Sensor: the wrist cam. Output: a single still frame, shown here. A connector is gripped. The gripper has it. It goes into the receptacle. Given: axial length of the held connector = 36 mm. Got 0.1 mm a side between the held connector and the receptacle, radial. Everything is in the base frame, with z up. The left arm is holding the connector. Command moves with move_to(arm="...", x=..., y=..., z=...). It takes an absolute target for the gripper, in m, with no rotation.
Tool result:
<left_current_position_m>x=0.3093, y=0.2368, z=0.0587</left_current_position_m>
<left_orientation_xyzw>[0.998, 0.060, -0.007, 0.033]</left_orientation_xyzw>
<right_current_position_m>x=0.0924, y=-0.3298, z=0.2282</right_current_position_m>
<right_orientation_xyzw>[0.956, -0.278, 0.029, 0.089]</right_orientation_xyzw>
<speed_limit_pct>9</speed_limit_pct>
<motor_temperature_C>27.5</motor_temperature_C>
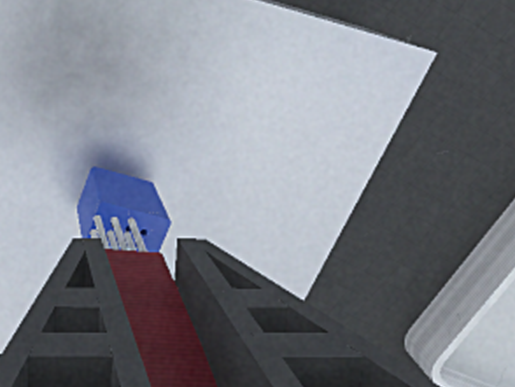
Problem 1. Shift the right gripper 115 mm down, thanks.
move_to(arm="right", x=0.0924, y=-0.3298, z=0.1132)
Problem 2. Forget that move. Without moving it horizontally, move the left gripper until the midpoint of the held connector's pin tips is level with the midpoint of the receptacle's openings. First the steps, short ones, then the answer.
Now at x=0.3093, y=0.2368, z=0.0587
Move by x=0.0000, y=0.0000, z=-0.0098
x: 0.3093 + 0.0000 = 0.3093
y: 0.2368 + 0.0000 = 0.2368
z: 0.0587 - 0.0098 = 0.0489
So: move_to(arm="left", x=0.3093, y=0.2368, z=0.0489)
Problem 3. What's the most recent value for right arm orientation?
[0.956, -0.278, 0.029, 0.089]
